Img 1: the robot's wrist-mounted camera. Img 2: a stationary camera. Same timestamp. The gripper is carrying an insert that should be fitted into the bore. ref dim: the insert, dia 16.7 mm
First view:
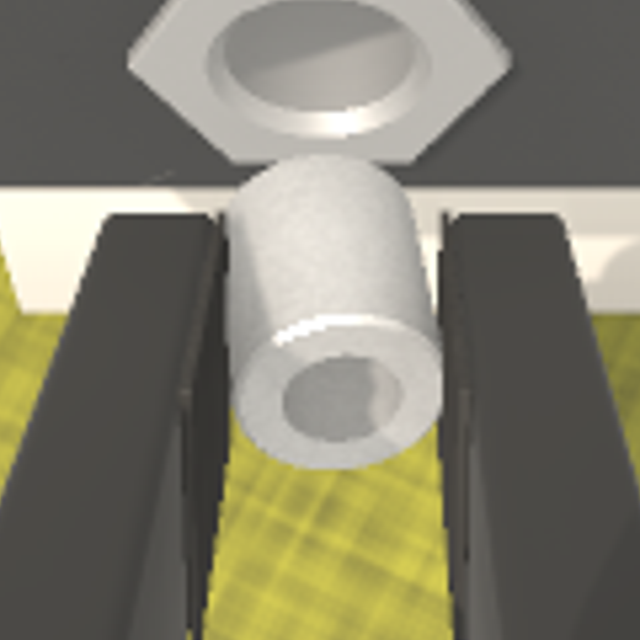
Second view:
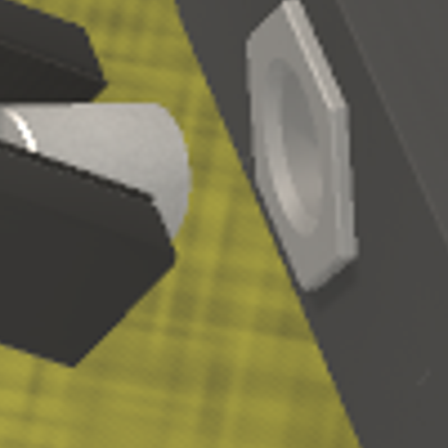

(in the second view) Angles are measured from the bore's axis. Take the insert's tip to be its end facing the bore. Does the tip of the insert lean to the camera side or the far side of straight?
It leans to the far side, by 17°.
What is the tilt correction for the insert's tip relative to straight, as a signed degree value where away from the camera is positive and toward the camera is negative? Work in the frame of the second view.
-17°
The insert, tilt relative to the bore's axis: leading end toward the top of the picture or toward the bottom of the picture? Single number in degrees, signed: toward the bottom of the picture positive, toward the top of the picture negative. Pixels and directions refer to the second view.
6
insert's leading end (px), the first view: [317, 232]
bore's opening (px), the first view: [318, 70]
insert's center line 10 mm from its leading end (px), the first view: [329, 311]
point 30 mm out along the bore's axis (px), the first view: [313, 365]
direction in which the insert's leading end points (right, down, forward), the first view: [-0.12, -0.61, 0.79]
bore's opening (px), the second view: [291, 146]
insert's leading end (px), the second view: [149, 176]
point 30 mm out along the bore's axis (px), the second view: [36, 186]
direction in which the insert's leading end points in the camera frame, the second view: [0.90, -0.01, 0.44]
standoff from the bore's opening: 16.7 mm
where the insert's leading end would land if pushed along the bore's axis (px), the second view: [291, 153]
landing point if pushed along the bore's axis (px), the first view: [320, 77]
